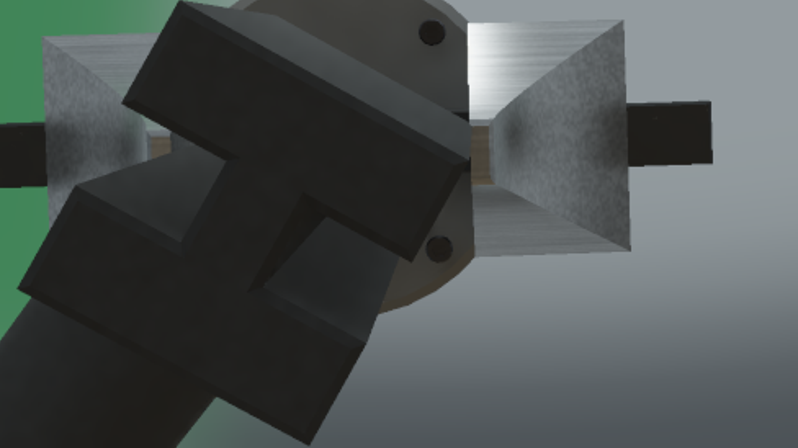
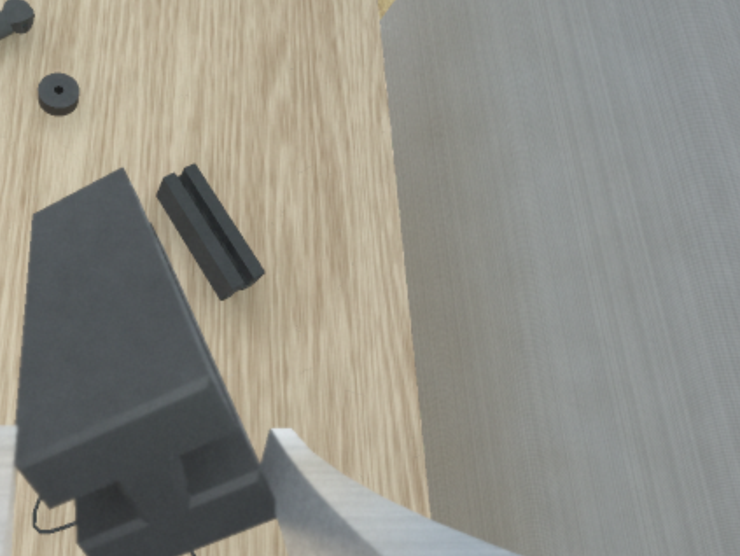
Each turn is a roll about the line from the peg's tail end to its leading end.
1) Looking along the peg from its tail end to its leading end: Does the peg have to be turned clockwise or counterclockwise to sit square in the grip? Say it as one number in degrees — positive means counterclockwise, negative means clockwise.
-31

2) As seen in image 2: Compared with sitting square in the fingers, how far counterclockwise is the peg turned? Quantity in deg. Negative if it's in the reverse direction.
31
